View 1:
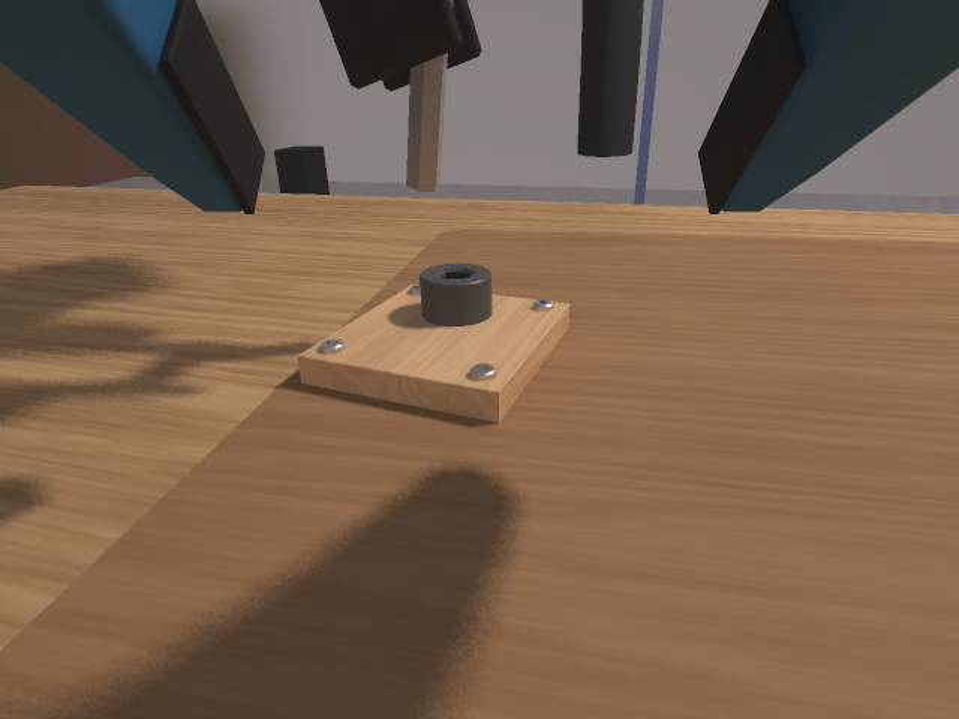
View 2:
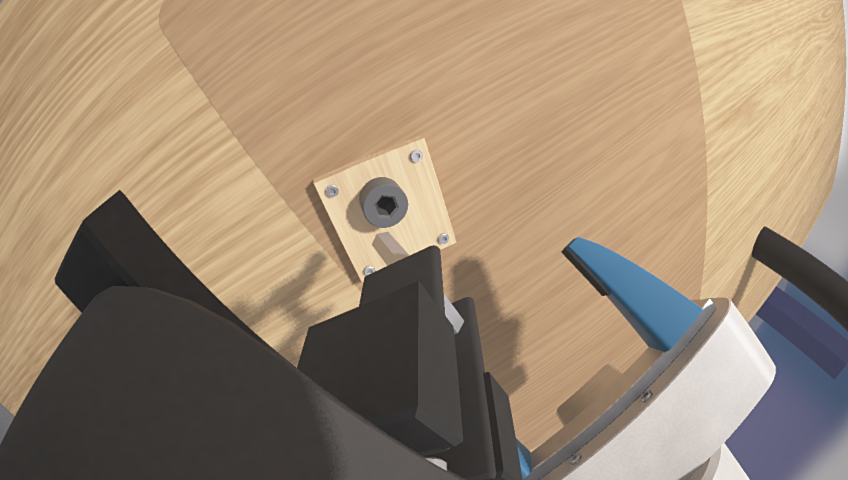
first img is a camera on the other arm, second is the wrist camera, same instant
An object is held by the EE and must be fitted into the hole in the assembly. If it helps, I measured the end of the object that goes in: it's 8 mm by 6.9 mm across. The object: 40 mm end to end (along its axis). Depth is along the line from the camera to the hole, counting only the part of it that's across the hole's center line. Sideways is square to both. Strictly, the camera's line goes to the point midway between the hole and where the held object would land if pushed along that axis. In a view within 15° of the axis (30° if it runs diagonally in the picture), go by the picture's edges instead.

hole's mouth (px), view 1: [455, 273]
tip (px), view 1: [423, 188]
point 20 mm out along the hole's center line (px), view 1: [452, 189]
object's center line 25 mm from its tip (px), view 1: [428, 69]
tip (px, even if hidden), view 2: [382, 241]
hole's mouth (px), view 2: [386, 206]
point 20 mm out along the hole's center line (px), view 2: [398, 228]
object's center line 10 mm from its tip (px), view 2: [393, 254]
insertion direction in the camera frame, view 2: [-0.29, -0.43, 0.85]
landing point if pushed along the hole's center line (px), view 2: [372, 218]
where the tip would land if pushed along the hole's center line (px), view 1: [427, 272]
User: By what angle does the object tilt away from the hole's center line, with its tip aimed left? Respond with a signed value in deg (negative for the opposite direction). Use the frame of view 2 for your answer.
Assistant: 7.5
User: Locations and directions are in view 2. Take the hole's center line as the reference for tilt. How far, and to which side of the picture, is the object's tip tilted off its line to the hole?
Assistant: 7.5° to the left
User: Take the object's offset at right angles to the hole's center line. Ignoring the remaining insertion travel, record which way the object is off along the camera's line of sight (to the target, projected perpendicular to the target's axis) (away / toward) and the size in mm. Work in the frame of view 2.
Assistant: Away, 1.6 mm
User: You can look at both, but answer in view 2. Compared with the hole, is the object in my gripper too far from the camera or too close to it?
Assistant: It's too far from the camera.
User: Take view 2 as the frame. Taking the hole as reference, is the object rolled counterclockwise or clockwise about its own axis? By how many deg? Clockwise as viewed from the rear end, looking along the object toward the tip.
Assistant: counterclockwise, 12.8°
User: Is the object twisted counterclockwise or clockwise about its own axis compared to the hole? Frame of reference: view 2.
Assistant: counterclockwise
